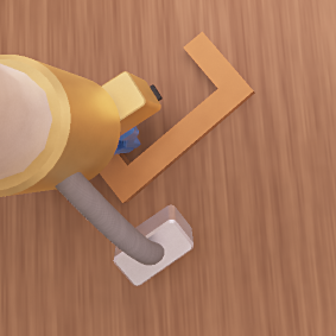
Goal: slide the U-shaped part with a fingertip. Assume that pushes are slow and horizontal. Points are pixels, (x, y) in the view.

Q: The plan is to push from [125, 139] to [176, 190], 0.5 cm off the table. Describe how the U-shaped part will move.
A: It slides, and turns counterclockwise by about 30° (seen from above).
